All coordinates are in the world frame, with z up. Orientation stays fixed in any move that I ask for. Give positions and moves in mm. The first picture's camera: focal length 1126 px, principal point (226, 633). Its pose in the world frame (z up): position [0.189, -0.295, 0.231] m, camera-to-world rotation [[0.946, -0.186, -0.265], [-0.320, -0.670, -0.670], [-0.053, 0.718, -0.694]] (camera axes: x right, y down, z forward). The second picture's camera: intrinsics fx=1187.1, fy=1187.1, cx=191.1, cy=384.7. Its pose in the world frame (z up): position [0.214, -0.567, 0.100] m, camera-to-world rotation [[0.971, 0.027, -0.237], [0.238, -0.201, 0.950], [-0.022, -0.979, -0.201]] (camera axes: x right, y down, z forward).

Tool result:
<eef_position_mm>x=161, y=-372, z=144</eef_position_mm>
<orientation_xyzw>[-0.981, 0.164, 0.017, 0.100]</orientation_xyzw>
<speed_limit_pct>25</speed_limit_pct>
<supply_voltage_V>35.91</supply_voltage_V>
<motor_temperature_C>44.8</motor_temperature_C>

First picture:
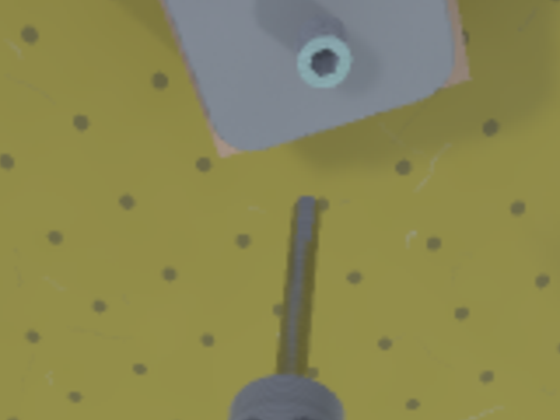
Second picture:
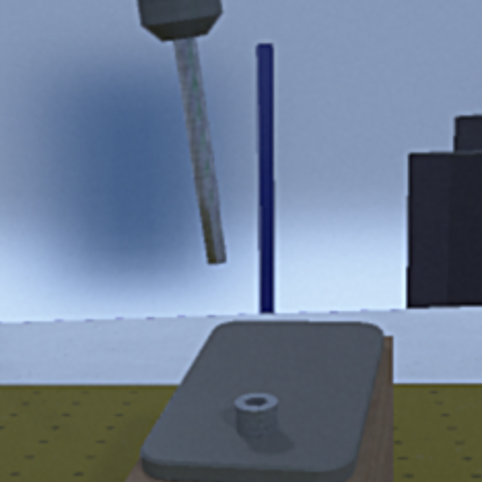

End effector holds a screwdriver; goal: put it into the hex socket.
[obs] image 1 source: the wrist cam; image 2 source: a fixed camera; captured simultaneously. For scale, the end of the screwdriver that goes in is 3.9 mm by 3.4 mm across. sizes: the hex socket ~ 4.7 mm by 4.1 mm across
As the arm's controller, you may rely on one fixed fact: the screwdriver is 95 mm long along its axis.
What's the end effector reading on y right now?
-372
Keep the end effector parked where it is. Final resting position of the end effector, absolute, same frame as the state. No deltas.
x=161, y=-372, z=144
